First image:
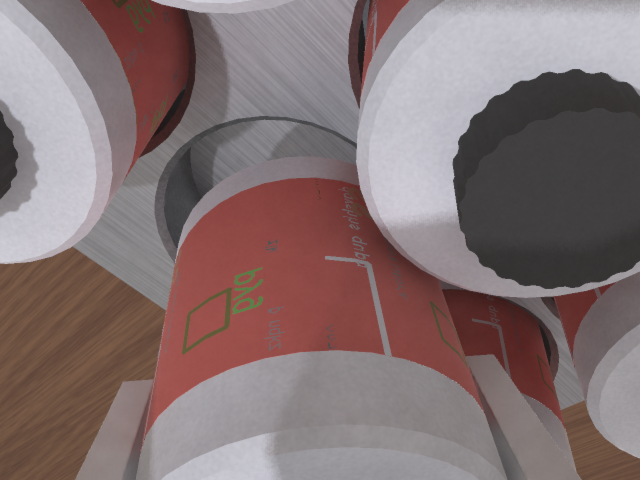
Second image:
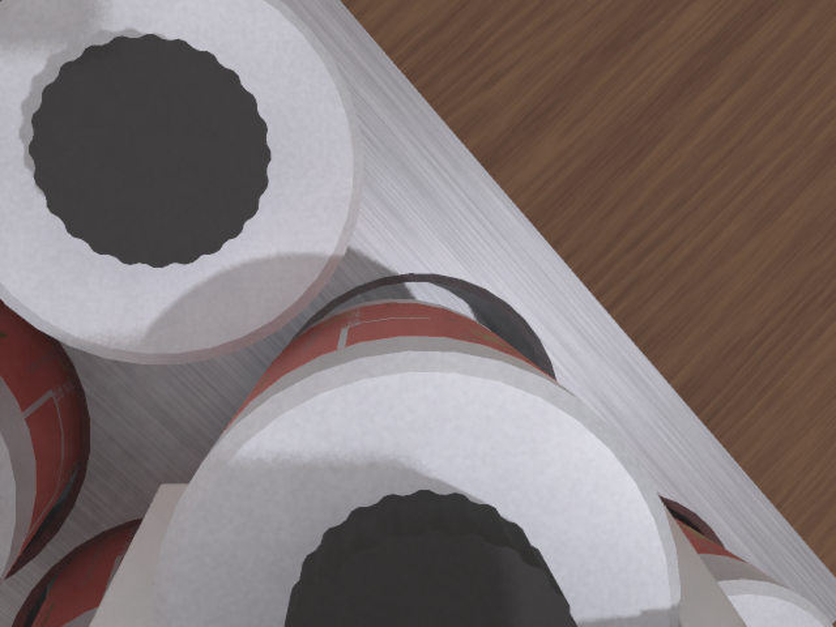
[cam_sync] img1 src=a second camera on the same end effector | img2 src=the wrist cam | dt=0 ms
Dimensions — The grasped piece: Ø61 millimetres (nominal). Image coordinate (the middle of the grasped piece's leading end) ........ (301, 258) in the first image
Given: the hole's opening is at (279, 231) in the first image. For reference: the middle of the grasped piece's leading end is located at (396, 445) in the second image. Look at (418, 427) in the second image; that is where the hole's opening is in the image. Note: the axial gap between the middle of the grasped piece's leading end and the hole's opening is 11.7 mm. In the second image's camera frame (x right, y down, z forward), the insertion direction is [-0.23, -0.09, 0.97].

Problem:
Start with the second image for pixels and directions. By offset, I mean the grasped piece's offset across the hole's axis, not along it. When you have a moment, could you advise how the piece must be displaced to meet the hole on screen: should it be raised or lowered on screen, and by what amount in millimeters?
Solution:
Raised, 0.8 mm
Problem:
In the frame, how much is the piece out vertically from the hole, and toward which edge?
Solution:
0.8 mm, toward the bottom edge
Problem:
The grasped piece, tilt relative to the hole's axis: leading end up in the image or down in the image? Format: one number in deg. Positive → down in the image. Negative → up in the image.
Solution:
-1
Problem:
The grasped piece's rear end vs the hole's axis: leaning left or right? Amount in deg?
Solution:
left, 10°
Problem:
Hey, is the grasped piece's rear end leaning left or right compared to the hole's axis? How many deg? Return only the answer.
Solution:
left, 10°
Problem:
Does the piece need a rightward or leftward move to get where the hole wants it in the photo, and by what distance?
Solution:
Rightward, 7.4 mm
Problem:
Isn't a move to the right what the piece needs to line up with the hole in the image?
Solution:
Yes
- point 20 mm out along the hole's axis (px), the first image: (267, 281)
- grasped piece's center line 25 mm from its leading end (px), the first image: (307, 329)
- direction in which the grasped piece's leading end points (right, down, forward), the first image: [-0.07, -0.61, 0.79]
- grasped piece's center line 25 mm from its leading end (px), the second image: (402, 484)
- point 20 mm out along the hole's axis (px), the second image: (441, 450)
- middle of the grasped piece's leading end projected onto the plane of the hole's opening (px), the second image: (385, 432)
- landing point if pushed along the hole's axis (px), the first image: (306, 229)
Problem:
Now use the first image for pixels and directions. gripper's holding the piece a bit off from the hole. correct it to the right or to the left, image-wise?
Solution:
to the left
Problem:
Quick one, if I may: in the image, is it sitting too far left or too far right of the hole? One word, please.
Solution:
right
